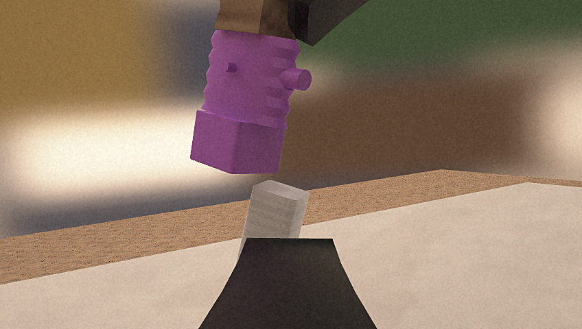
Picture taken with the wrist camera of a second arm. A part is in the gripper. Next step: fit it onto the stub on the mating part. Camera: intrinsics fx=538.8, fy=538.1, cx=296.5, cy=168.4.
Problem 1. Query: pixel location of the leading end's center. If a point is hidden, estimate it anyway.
(234, 166)

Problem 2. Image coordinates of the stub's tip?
(282, 189)

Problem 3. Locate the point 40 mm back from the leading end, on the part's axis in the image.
(259, 5)

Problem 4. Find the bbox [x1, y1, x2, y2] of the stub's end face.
[251, 179, 311, 200]

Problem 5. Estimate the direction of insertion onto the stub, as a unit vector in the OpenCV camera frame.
[-0.23, 0.95, 0.21]

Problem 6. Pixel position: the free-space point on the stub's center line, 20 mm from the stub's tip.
(299, 113)

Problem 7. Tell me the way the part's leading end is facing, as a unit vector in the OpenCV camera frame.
[-0.17, 0.97, 0.16]

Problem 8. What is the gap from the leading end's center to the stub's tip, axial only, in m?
0.0033 m

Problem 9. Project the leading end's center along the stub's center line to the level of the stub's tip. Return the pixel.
(231, 178)

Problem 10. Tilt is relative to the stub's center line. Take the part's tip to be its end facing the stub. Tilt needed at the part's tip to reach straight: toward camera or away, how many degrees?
Away, 3°

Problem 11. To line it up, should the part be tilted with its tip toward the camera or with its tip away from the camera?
Tilt it 3° with its tip away from the camera.

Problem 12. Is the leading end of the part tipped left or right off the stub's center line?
Right

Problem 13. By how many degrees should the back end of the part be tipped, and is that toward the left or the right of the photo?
3°, toward the right.

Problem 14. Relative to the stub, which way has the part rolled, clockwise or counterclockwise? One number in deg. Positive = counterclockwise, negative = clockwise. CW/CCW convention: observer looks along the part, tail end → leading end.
-23

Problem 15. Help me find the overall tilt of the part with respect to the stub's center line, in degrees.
4°
